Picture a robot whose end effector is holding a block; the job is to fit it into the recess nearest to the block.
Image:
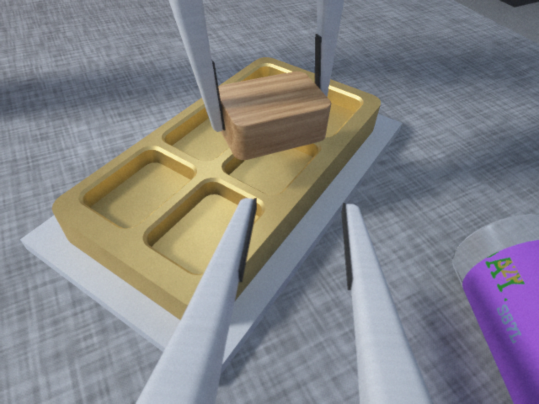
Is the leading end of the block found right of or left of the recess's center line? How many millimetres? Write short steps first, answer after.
Bottom at x=270, y=130, recess at x=272, y=156
Gap along the axis ≈ 27.6 mm
Pushed straight in, it lands at x=269, y=163
Its miss has a component of 3.4 px left
Scale that way ≈ 1.51 px/mm
Offset = 3.4 / 1.51 = 2.3 mm
Answer: left, 2.3 mm
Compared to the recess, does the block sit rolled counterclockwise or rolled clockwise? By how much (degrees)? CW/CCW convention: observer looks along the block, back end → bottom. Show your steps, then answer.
Across its bottom, its midline runs from x=225, y=140 to x=312, y=120
Matched to the recess, that would run from x=243, y=155 to x=295, y=108
So it's rolled about 33° clockwise
Answer: clockwise, 33°
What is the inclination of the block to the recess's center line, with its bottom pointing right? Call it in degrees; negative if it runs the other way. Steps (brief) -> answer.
Bottom at x=270, y=130
20 mm back along its center line: x=272, y=101
If it were straight, that would be at x=272, y=101
The difference has a component of 0.0 px left
At about 1.75 px/mm, that's 0.0 / 1.75 = 0.0 mm
Its back end leans asin(0.0 / 20) = 0° that way
Answer: 0
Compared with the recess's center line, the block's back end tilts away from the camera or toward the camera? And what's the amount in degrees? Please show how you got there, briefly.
If it were straight, the block would be seen about 53° from end-on
It's seen about 53° from end-on
Its back end leans 53 - 53 = 0°
Answer: 0°
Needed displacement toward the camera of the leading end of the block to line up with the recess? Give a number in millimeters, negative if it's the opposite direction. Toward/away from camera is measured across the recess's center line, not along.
-7.9
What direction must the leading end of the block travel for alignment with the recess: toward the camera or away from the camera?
away
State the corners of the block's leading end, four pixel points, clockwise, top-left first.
x=215, y=121, x=298, y=103, x=328, y=139, x=237, y=162
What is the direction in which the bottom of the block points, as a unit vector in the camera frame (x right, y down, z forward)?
[-0.04, 0.67, 0.74]
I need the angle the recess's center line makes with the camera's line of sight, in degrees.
49°
